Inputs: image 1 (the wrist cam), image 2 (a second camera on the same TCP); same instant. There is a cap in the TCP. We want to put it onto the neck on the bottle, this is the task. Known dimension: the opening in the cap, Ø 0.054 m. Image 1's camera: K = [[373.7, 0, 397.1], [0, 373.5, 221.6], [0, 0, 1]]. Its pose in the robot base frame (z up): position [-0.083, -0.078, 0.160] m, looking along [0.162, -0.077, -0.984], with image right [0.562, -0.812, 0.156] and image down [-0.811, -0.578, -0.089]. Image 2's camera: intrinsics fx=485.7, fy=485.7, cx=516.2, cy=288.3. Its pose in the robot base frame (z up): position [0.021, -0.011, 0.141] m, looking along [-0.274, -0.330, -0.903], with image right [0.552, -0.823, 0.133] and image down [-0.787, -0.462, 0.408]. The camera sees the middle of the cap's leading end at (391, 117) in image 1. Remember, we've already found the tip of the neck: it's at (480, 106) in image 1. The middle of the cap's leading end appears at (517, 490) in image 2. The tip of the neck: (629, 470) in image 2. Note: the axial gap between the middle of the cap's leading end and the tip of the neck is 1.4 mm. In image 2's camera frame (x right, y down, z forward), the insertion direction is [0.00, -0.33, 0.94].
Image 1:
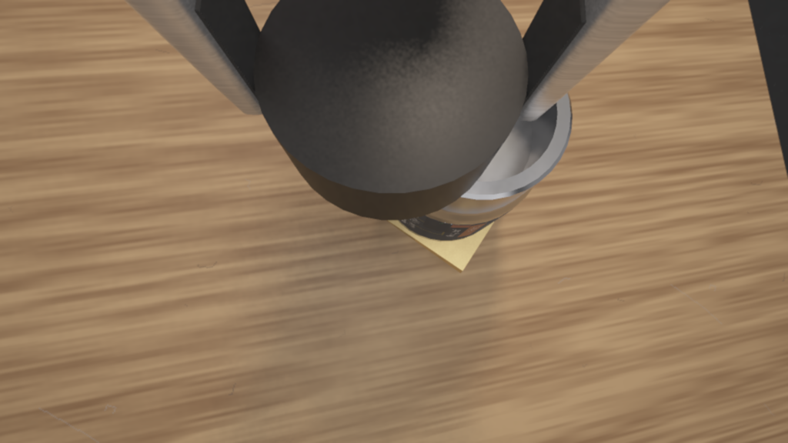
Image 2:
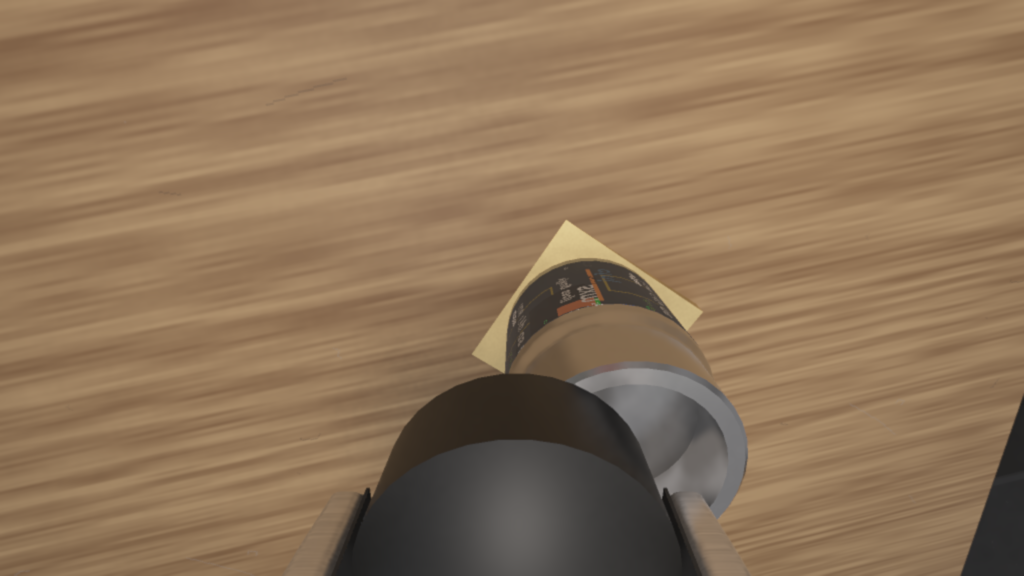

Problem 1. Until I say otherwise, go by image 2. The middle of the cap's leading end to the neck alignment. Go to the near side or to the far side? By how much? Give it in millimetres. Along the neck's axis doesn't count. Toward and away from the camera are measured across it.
0 mm
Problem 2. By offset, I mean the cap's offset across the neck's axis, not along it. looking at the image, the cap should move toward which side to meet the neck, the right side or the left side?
the right side
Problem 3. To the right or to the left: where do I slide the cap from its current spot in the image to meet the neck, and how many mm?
To the right, 25 mm
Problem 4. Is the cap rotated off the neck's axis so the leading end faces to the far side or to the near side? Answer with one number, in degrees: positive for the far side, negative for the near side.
+2.5
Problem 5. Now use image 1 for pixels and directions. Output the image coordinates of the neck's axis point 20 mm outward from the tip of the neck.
(501, 64)
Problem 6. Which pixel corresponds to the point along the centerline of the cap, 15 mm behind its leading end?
(391, 85)
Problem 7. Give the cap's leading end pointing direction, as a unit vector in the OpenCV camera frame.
[-0.02, 0.22, 0.97]
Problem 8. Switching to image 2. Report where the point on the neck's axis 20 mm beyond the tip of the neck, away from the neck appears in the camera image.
(653, 545)
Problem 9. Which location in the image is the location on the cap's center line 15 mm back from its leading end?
(516, 544)
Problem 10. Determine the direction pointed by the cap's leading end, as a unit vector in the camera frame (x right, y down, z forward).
[0.01, -0.29, 0.96]
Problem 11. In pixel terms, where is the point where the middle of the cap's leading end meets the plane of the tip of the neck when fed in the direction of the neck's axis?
(517, 486)
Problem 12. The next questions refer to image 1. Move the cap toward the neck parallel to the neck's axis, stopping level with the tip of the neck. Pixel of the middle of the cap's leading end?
(391, 119)
